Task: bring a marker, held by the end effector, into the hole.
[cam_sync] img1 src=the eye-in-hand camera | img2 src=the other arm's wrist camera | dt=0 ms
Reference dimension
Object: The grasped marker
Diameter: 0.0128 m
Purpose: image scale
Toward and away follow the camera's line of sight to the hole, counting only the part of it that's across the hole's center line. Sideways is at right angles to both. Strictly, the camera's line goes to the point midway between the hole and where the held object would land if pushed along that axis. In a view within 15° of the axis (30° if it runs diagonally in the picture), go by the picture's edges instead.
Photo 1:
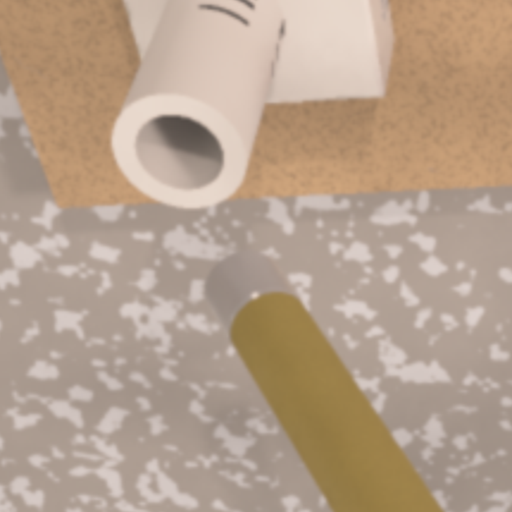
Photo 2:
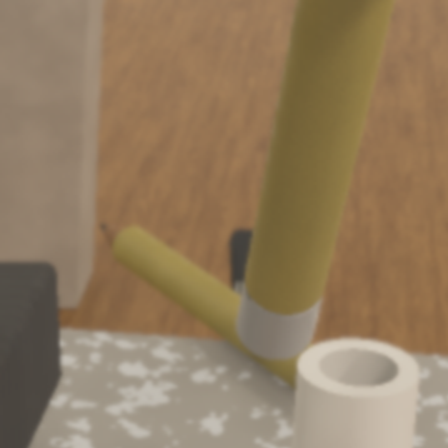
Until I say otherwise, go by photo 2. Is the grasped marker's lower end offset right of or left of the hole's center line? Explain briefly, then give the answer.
Leading end at (274, 330), hole at (358, 367)
Gap along the axis ≈ 11.8 mm
Pushed straight in, it lands at (269, 394)
Its miss has a component of 86.9 px left
Scale that way ≈ 5.84 px/mm
Offset = 86.9 / 5.84 = 14.9 mm
Answer: left
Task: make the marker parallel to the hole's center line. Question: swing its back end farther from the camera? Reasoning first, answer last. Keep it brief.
If it were straight, the marker would be seen about 64° from end-on
It's seen about 35° from end-on
Its back end leans 64 - 35 = 29° closer to the camera, so its leading end points farther from the camera
Answer: yes
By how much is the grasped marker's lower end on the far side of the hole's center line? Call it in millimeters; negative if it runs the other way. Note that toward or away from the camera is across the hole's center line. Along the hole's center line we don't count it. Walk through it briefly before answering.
Photo 2: leading end at (274, 330), hole at (358, 367)
Photo 1: leading end at (240, 280), hole at (179, 153)
Let g be the gap along the axis, d the offset away from photo 2's camera, and s the offset to the right in photo 2
s ≈ -14.9 mm
In photo 2 it looks 4.8 mm out along the axis: 0.89 g + 0.46 d + 0.01 s = 4.8
In photo 1 it looks 15.6 mm across the axis (right is positive): -0.96 d - 0.27 s = 15.6
Solving: g = 11.8 mm, d = -12.1 mm
Answer: -12.1
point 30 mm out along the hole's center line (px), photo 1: (139, 266)
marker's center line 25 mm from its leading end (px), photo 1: (296, 368)
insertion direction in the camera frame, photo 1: [0.00, -0.70, 0.71]
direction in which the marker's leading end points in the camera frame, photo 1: [-0.49, -0.61, 0.63]
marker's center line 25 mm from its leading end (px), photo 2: (294, 236)
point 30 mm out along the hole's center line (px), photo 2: (372, 207)
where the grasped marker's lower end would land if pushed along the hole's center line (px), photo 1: (251, 237)
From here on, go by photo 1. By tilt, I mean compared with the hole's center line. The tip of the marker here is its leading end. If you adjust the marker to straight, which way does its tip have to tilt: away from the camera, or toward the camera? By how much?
Toward the camera, 13 degrees
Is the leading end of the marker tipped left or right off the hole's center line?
left
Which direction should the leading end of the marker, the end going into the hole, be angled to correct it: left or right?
right
